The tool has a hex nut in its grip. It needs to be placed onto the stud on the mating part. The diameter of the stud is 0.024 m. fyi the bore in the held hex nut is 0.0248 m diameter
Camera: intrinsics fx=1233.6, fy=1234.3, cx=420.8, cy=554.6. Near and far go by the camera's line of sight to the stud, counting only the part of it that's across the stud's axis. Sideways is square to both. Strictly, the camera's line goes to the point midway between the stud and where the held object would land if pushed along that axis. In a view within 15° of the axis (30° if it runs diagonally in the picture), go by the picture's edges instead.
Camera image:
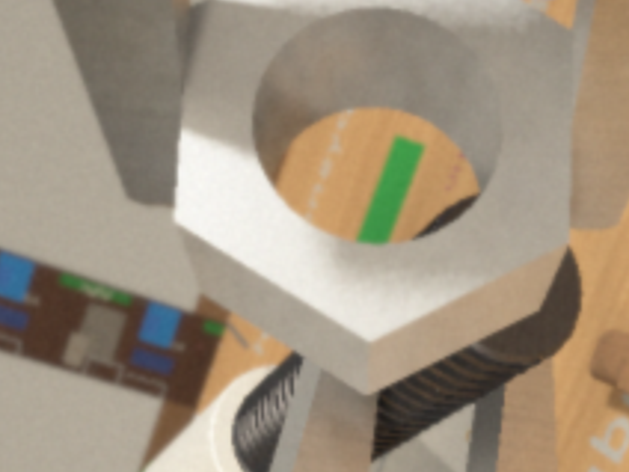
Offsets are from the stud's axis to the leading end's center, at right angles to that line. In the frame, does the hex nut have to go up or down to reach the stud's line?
It has to go down in the frame.

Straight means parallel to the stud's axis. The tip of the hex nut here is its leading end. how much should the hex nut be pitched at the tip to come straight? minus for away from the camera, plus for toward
+17°

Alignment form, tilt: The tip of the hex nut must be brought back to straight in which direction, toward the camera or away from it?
The tip must be brought back 17° toward the camera.

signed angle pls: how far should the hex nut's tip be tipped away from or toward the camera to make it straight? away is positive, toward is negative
-17°

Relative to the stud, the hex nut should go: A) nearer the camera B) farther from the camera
B

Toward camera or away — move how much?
15 mm away from the camera.

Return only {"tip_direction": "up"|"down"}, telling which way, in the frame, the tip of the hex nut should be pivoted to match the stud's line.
{"tip_direction": "up"}
